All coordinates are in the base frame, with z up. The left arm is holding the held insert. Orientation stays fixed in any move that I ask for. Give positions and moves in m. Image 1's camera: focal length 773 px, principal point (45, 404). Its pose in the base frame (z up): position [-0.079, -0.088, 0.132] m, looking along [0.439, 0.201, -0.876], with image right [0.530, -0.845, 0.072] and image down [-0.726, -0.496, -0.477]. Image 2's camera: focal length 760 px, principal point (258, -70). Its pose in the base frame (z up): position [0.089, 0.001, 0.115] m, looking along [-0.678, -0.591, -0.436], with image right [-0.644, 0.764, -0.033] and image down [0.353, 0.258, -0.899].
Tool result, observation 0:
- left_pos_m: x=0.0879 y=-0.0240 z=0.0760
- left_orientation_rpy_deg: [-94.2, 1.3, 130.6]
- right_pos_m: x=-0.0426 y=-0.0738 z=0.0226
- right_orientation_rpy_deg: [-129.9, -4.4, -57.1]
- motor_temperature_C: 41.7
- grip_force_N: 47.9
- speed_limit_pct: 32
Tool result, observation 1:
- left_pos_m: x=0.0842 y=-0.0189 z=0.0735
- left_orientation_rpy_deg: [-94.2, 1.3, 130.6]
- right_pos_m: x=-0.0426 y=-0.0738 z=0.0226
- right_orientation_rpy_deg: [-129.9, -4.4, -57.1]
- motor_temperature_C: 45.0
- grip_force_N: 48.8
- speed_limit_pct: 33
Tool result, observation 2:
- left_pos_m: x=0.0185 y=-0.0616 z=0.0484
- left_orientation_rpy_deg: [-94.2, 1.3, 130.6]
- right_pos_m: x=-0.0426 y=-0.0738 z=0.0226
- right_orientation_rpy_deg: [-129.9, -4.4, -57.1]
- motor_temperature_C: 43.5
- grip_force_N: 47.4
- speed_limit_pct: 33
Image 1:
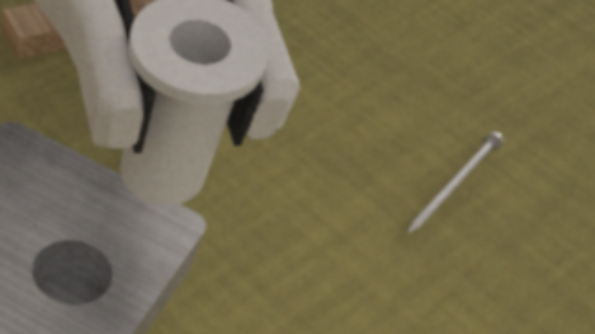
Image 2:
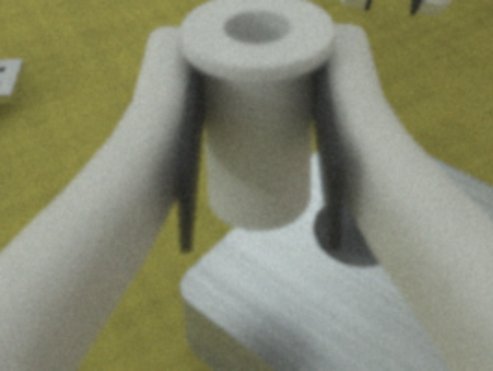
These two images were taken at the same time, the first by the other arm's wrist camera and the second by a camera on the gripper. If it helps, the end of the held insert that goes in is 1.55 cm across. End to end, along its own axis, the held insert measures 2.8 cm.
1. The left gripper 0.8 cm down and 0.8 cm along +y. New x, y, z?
x=0.0185 y=-0.0536 z=0.0404
